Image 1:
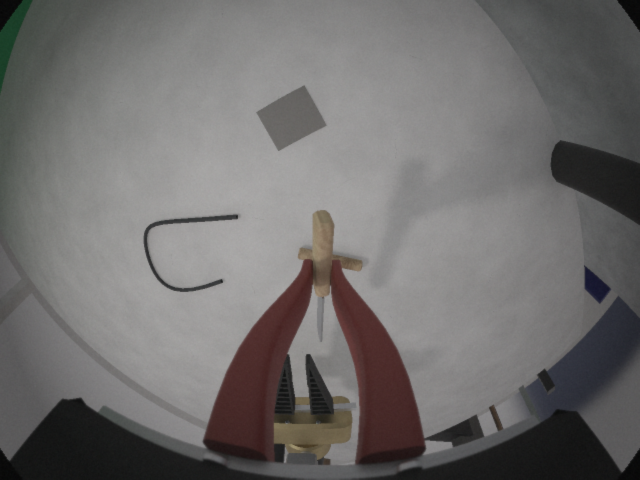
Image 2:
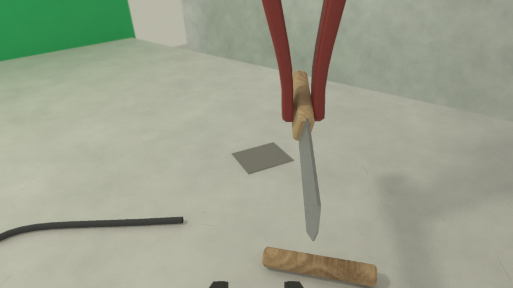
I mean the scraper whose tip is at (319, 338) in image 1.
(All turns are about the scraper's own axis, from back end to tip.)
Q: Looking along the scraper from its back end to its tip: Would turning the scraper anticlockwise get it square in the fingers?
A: no
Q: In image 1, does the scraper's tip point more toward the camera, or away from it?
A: away
